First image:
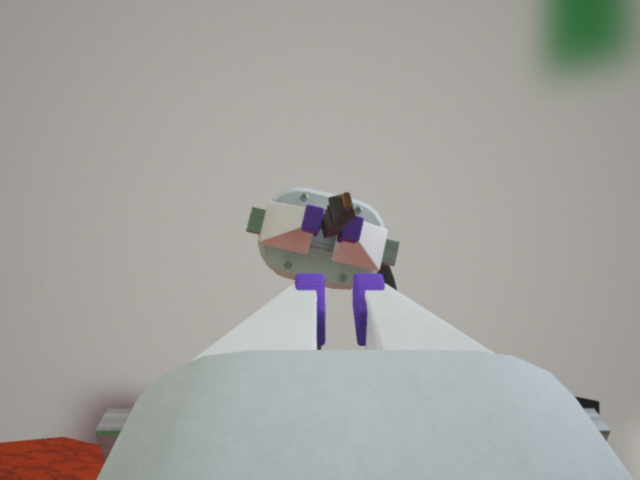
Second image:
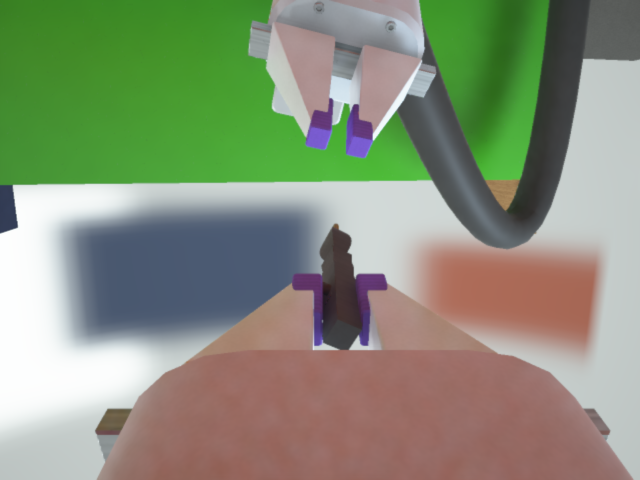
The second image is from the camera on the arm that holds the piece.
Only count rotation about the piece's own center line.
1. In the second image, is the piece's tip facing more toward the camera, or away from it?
away

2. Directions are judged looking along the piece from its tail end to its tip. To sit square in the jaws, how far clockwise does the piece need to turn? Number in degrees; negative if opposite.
-27

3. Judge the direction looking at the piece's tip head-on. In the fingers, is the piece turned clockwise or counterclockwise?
counterclockwise

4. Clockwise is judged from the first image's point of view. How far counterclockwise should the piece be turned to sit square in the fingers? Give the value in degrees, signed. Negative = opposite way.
-27
